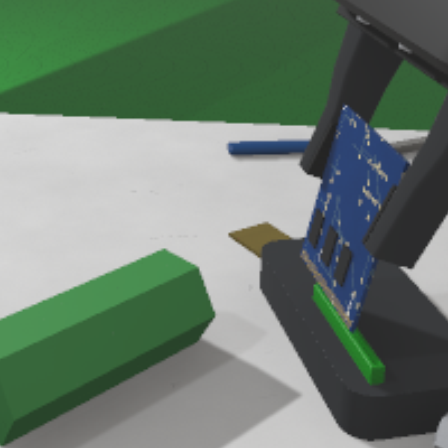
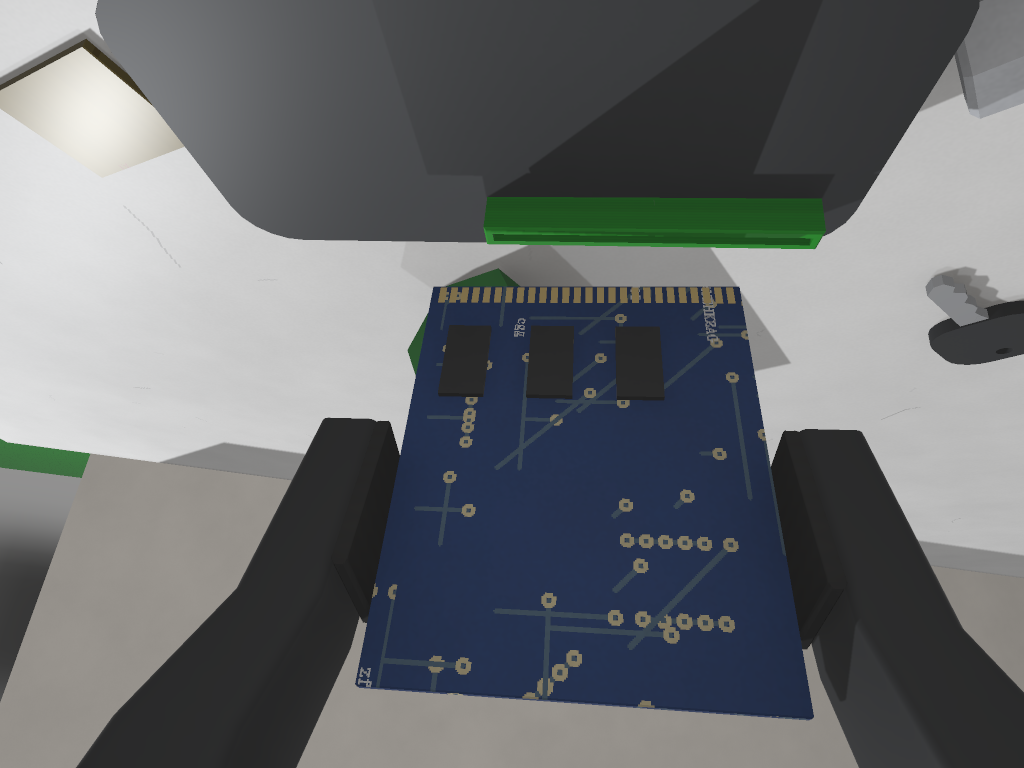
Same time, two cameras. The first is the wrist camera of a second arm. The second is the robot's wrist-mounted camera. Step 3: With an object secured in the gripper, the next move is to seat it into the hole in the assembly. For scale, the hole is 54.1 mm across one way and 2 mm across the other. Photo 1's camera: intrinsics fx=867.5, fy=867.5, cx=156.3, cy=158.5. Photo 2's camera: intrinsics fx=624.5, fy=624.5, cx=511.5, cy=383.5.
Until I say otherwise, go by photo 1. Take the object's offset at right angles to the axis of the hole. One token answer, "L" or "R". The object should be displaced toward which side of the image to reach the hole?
R

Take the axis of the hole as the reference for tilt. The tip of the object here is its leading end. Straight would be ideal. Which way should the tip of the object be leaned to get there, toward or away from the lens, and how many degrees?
Away from the lens, 3°

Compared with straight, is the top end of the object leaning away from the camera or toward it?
Away

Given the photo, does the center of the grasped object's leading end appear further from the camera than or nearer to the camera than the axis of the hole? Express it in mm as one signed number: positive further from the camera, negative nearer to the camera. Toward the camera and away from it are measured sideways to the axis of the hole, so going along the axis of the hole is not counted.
7.9

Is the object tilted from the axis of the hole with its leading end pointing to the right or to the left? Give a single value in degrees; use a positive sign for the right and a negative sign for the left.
-11

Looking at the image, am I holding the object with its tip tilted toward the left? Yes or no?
Yes
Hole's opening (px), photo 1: x=346, y=321
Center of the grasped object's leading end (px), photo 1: x=325, y=291
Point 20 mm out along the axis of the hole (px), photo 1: x=351, y=275
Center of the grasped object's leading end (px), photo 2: x=582, y=288
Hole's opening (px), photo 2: x=647, y=239
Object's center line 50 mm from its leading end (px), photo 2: x=577, y=567
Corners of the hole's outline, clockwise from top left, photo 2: x=494, y=234, x=811, y=238, x=807, y=245, x=495, y=240
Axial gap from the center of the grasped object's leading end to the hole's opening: 7.2 mm
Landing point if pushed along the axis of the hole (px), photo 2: x=584, y=255
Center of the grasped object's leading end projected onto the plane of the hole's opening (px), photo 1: x=323, y=307

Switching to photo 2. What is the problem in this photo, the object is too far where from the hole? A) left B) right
A

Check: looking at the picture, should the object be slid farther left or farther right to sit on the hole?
Farther right
